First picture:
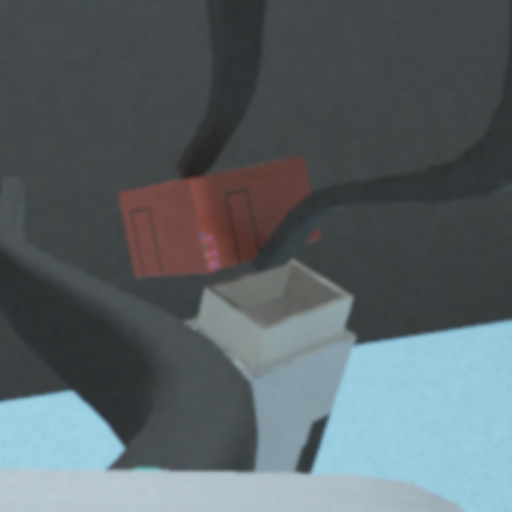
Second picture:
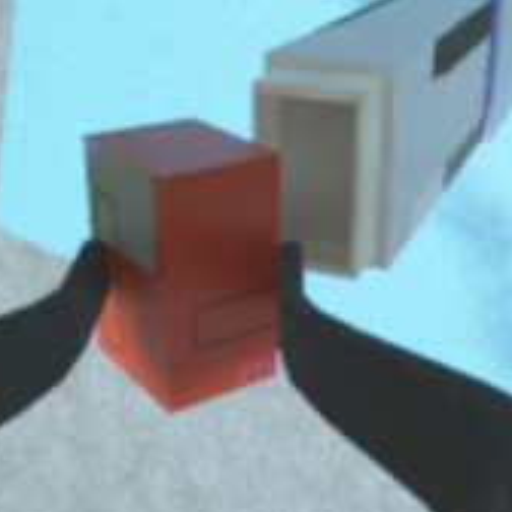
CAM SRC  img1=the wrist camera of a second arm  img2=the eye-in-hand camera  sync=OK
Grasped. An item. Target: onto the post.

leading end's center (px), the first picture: (228, 258)
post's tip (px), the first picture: (280, 292)
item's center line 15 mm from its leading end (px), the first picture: (215, 193)
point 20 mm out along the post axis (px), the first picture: (301, 214)
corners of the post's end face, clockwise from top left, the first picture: (205, 287), (293, 259), (353, 296), (264, 330)
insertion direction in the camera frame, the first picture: [-0.13, 0.90, 0.42]
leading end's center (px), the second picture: (236, 243)
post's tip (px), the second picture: (304, 182)
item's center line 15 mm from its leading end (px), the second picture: (152, 265)
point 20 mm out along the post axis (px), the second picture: (253, 225)
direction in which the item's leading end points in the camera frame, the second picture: [0.81, -0.22, 0.54]
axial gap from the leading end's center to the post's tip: 6.3 mm
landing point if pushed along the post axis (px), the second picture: (252, 230)
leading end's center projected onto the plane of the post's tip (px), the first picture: (223, 281)
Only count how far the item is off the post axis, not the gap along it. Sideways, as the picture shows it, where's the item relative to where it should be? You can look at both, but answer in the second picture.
Too far left
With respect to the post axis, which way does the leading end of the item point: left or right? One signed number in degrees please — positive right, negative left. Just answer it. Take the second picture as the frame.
32
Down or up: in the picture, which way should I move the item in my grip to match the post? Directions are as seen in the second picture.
up
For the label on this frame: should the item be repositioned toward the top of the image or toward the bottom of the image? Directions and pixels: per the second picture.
Top
